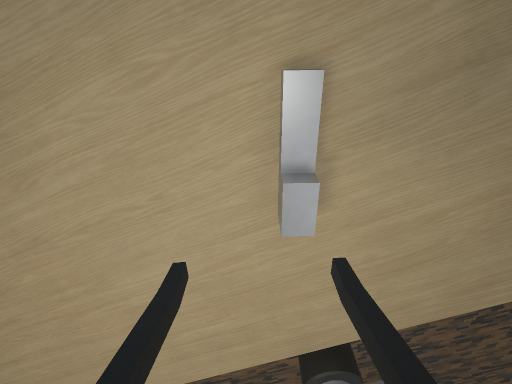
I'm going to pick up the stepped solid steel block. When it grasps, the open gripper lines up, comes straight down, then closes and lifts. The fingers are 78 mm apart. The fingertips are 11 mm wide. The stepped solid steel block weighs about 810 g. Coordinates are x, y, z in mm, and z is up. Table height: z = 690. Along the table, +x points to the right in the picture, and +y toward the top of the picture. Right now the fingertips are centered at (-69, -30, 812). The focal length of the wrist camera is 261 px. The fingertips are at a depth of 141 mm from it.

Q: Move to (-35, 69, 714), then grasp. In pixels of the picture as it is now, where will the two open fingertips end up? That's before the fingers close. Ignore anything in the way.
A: (250, 63) and (361, 59)

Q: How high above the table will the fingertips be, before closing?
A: 24 mm

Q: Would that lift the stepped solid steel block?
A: No.

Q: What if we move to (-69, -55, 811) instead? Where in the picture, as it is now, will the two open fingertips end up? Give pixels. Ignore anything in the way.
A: (192, 300) and (325, 296)

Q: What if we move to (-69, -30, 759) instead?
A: (203, 217) and (312, 214)

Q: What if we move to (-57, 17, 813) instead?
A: (200, 194) and (371, 189)

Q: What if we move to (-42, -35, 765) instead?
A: (240, 227) and (350, 223)
